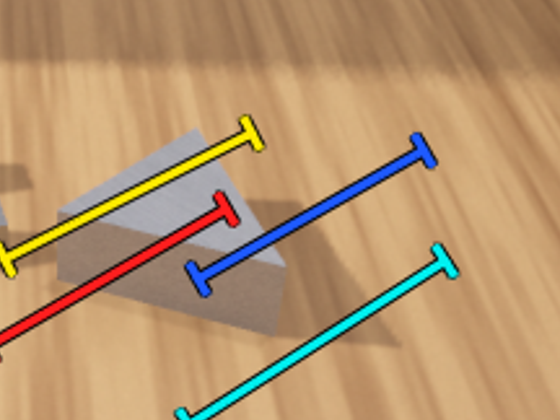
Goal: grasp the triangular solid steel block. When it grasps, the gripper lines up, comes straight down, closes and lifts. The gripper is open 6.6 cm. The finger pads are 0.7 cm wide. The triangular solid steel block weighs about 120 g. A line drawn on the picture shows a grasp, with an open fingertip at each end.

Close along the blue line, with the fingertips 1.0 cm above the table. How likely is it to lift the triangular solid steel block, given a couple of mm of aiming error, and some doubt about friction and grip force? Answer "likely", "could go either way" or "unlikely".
unlikely
